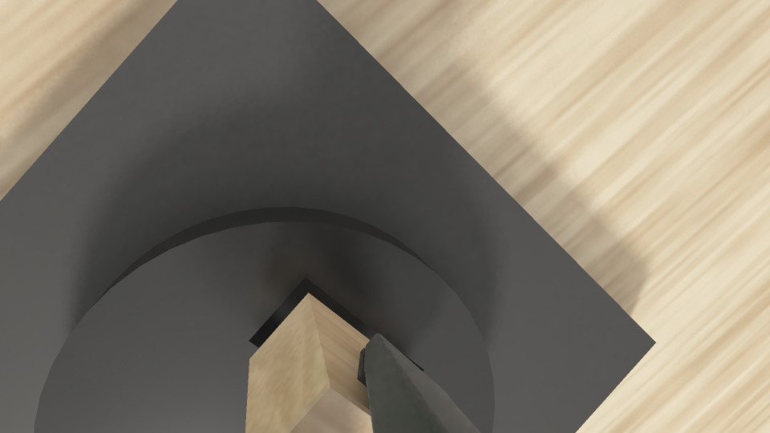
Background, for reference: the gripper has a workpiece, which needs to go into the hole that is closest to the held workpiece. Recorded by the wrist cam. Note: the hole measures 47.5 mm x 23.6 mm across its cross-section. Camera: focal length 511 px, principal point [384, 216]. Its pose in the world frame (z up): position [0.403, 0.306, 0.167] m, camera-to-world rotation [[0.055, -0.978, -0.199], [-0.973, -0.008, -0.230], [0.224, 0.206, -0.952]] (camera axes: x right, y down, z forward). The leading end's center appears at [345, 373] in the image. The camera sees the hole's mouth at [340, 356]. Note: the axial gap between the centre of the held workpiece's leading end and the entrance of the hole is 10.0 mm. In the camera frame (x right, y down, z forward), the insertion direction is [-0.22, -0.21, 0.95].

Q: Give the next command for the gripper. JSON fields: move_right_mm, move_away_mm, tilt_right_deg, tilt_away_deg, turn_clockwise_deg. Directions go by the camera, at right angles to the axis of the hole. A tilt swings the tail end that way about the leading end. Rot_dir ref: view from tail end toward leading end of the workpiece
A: {"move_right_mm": 0.1, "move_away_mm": 0.0, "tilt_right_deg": 0, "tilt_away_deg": 0, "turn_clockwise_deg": 0}
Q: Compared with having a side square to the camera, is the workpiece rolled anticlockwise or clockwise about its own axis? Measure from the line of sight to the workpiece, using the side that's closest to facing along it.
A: anticlockwise
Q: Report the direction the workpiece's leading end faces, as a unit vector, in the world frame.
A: [0.00, 0.00, -1.00]
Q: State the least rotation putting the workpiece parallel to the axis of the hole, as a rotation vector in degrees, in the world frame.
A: [0, 0, 0]
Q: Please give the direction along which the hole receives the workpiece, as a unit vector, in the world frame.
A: [0.00, 0.00, -1.00]
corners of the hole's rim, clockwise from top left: [305, 276], [424, 370], [372, 427], [248, 340]
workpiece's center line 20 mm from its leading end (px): [358, 416]
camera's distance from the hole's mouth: 15.4 cm
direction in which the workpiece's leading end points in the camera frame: [-0.22, -0.21, 0.95]
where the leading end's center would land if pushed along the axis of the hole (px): [340, 356]
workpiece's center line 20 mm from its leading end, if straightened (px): [358, 416]
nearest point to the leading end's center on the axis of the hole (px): [345, 373]
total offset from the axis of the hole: 0.01 cm
